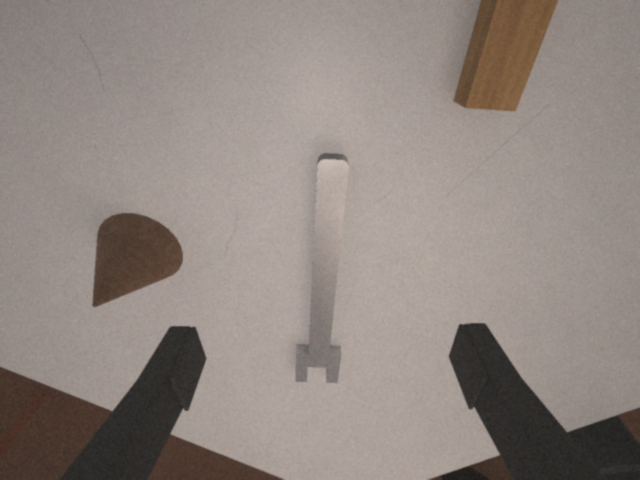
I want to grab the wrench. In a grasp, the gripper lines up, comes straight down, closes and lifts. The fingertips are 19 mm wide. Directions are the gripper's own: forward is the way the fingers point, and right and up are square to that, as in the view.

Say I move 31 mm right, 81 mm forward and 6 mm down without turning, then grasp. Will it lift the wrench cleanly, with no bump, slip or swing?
Yes
